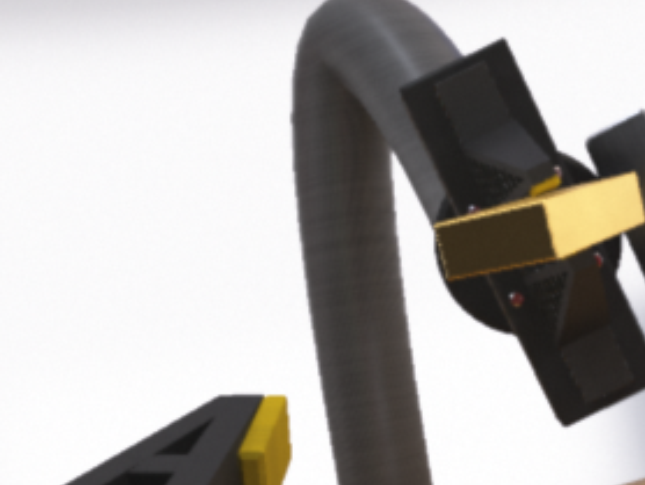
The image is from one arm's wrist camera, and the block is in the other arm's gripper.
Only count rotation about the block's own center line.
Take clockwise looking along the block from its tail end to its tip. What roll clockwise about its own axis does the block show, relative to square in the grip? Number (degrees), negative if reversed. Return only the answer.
-13.1

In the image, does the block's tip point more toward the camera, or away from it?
toward
